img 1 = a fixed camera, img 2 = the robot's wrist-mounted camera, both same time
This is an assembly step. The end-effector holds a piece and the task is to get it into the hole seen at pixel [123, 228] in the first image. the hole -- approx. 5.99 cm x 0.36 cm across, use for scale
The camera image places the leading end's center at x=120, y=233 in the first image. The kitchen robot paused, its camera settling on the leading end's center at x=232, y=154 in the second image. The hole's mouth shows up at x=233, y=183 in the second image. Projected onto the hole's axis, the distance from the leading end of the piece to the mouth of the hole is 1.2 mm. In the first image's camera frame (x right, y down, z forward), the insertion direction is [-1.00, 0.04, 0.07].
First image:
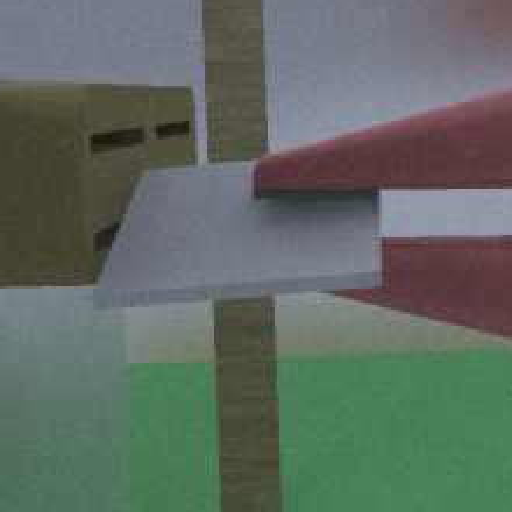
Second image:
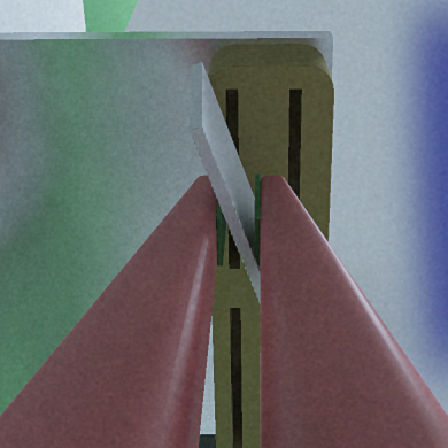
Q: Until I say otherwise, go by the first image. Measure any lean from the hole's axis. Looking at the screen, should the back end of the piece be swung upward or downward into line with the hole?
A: downward
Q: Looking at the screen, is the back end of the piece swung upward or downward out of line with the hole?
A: upward
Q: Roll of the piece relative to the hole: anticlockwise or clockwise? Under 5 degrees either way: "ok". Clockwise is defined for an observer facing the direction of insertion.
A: anticlockwise
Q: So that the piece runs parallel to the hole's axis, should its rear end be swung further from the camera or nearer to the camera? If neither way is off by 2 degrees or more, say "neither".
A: neither
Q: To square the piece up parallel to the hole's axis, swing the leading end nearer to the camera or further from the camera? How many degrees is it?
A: nearer, 2 degrees
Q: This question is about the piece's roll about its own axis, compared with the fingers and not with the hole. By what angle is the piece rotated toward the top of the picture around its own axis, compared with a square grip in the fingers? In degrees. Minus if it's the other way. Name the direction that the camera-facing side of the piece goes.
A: -19
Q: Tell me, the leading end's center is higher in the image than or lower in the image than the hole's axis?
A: lower
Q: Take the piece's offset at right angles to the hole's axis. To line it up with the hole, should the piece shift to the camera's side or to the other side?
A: the other side
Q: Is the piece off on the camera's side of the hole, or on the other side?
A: the camera's side
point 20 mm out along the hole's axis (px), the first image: x=220, y=225
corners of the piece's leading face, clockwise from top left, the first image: x=142, y=170, x=144, y=182, x=93, y=310, x=91, y=295
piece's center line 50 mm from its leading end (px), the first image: x=373, y=211
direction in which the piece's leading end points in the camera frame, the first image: [-0.99, 0.10, 0.09]
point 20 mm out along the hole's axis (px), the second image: x=232, y=216
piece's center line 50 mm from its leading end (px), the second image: x=241, y=239
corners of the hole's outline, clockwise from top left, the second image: x=225, y=89, x=238, y=89, x=240, y=268, x=228, y=268
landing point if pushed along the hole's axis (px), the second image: x=232, y=153
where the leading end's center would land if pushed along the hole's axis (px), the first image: x=114, y=233
